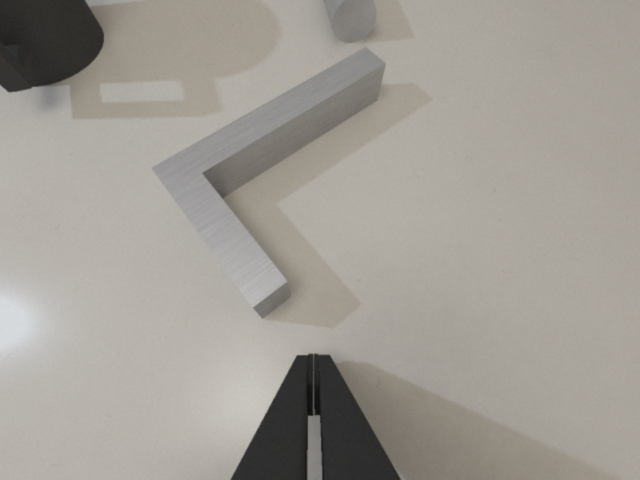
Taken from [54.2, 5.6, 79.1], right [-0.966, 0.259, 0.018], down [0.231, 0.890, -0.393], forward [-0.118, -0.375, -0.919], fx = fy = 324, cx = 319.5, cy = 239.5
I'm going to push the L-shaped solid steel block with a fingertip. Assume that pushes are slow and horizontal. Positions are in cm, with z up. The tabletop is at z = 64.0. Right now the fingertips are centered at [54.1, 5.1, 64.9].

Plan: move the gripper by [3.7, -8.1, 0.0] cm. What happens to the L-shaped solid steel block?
It slides, and turns clockwise by about 25° (seen from above).

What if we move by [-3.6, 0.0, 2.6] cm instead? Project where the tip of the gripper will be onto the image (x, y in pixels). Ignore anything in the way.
[411, 336]

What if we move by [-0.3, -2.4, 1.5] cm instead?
[306, 300]

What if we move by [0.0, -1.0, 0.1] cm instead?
[307, 341]
